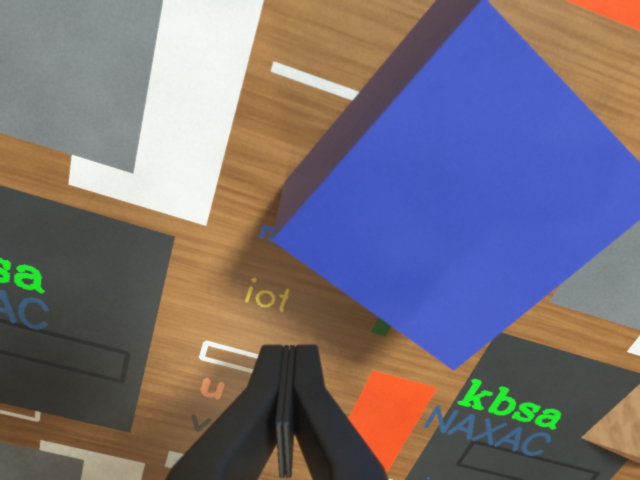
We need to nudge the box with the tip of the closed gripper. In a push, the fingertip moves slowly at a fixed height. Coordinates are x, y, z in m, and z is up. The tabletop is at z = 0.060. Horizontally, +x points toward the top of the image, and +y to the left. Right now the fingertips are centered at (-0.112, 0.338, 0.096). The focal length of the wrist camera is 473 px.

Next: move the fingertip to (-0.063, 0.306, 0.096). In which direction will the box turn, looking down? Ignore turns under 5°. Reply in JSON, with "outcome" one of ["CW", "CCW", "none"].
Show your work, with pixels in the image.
The push goes from (290, 370) to (416, 217).
In the image, it goes mostly up.
The center of mass is at (445, 187). Projected to the push's height, it's at (458, 207).
The push's line passes left of the center of mass.
Pushing up, left of the center of mass, turns it clockwise.
Answer: {"outcome": "CW"}

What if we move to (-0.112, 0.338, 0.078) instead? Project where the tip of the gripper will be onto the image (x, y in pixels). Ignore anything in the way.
(293, 334)

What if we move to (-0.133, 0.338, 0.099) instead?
(292, 430)
